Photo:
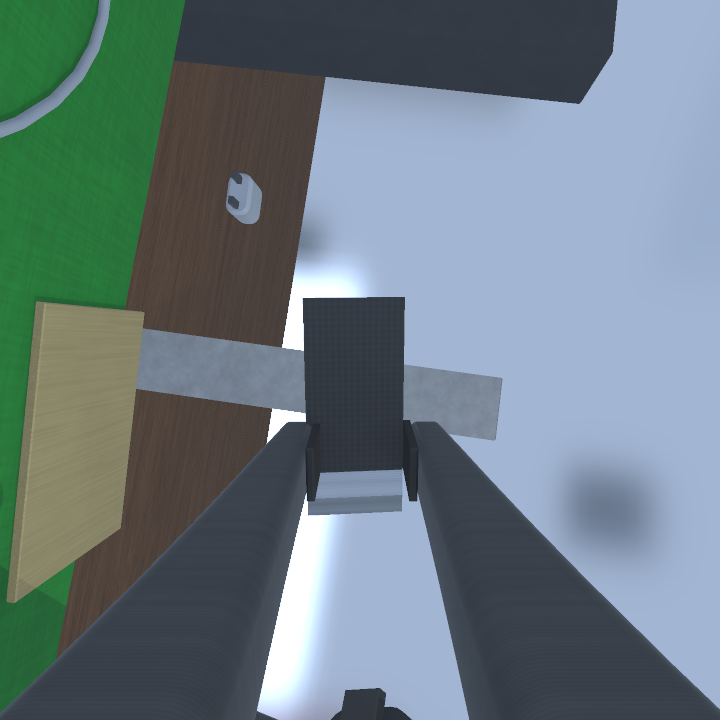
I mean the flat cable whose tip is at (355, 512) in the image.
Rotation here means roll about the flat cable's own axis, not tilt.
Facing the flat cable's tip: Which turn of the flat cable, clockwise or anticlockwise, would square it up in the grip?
anticlockwise
